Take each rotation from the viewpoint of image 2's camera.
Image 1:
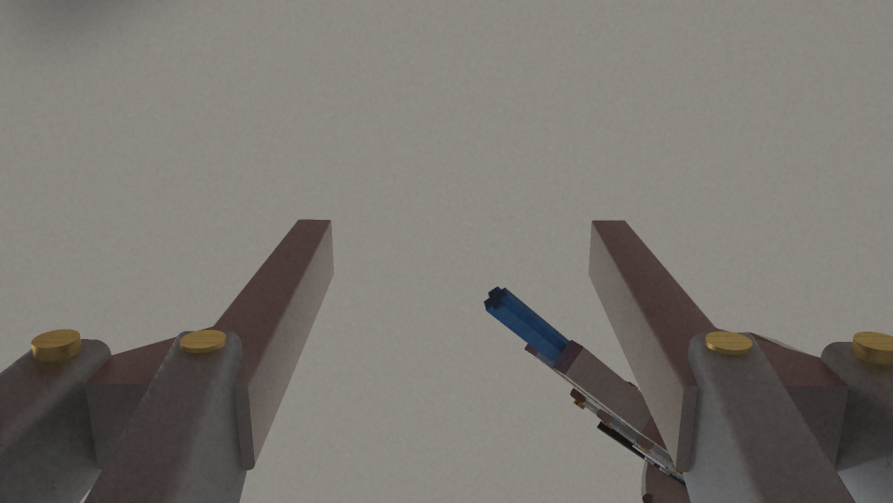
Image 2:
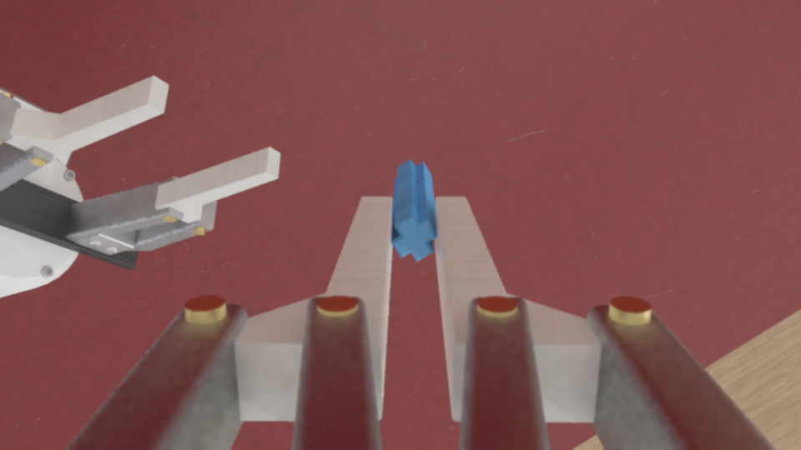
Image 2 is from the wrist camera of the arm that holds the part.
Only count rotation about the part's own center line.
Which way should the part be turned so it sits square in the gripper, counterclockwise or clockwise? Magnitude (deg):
clockwise, 31.3 deg
